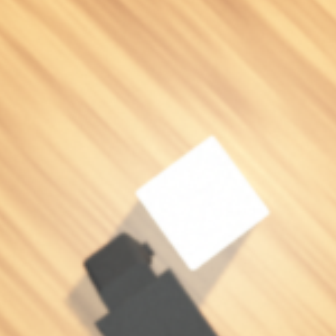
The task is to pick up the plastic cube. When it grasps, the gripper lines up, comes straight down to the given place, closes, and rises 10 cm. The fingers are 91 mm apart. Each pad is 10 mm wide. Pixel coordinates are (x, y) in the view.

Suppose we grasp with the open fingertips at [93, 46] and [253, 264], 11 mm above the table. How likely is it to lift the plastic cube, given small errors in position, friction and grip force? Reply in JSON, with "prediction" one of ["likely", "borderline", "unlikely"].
{"prediction": "likely"}
